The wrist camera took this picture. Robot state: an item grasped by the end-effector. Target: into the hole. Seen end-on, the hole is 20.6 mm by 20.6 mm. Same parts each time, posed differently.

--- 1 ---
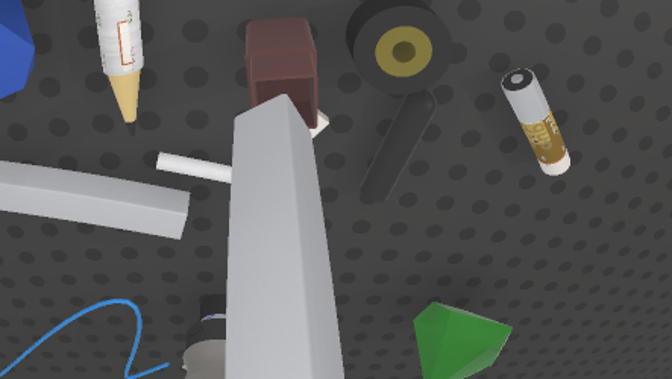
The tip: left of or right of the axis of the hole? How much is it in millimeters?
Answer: 4.8 mm left

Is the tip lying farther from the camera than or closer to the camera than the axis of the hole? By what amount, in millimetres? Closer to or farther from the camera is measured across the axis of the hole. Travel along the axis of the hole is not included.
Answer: 2.4 mm farther

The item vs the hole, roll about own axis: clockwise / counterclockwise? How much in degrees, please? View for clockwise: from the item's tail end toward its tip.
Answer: 25° counterclockwise

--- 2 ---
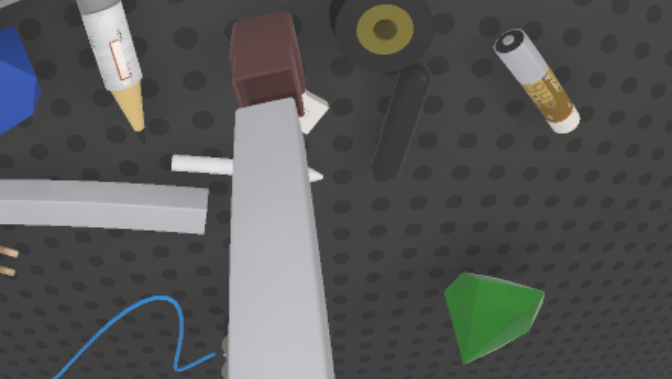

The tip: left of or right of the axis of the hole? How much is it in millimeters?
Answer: 0.1 mm right

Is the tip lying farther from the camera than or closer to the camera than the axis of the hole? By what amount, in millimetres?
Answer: 0.1 mm farther

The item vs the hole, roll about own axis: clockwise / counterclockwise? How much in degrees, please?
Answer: 0°

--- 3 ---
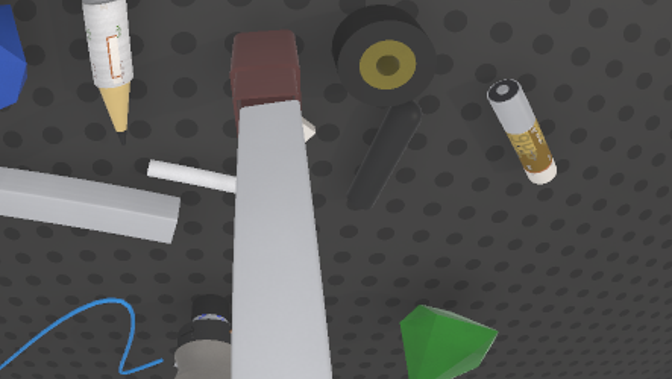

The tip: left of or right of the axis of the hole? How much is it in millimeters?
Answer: 2.0 mm right

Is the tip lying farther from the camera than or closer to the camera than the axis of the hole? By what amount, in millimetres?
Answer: 4.4 mm closer

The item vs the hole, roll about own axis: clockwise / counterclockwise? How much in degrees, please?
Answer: 5° counterclockwise

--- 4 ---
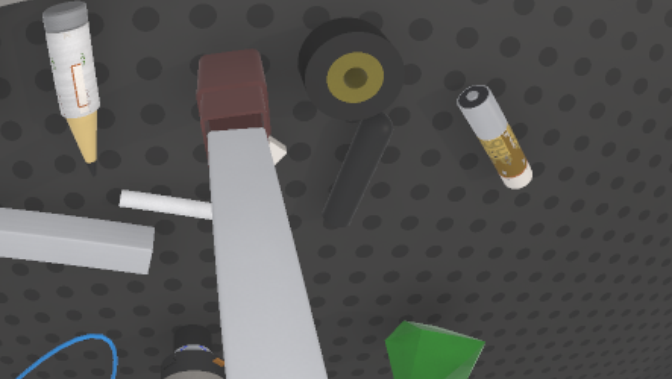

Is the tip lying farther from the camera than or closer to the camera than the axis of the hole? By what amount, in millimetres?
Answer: 2.3 mm farther

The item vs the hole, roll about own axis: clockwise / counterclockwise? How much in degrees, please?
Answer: 5° clockwise

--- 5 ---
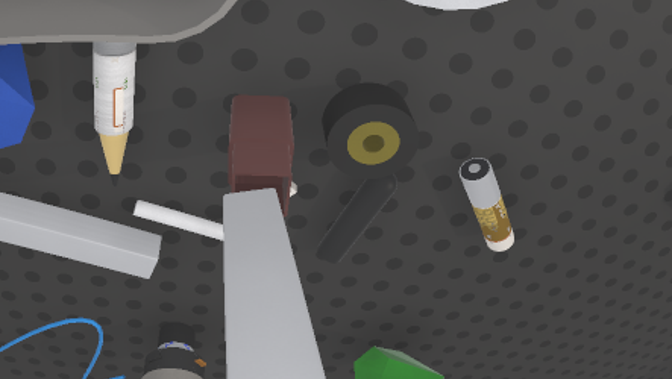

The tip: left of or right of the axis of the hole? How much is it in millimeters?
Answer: 3.4 mm left

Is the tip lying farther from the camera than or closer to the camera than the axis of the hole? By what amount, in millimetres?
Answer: 0.3 mm farther

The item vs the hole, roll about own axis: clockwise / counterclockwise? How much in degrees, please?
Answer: 8° counterclockwise

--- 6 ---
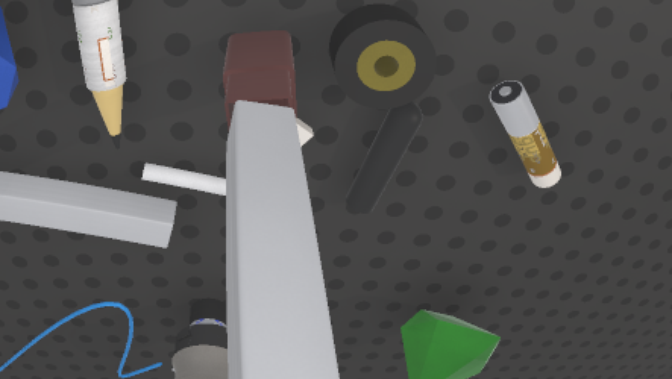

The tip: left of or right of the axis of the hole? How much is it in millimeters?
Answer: 0.4 mm left

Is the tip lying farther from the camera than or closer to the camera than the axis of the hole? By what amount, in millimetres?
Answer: 2.6 mm closer

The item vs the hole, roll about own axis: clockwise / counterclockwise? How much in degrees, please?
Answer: 17° clockwise

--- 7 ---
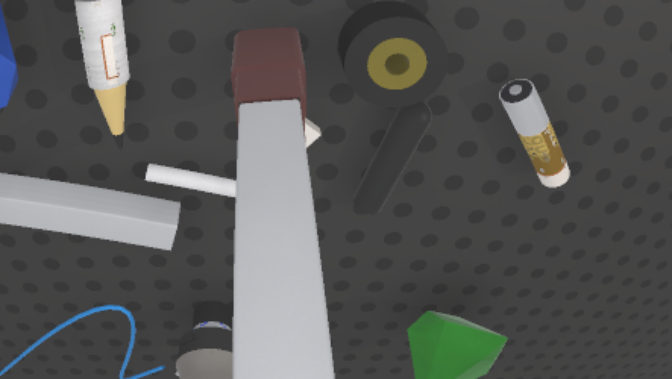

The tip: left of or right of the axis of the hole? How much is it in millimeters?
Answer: 0.0 mm

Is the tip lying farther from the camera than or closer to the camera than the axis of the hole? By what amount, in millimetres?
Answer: 0.2 mm closer

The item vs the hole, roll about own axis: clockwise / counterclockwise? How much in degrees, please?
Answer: 0°

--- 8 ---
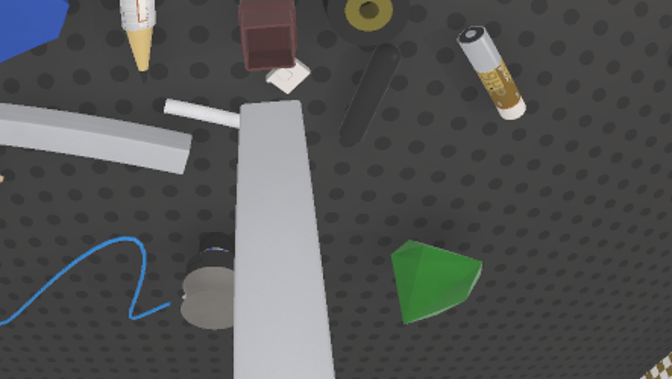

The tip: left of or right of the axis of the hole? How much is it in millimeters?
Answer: 0.0 mm

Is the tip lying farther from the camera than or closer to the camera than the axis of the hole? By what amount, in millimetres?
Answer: 0.0 mm

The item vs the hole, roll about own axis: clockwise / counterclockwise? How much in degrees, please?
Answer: 0°
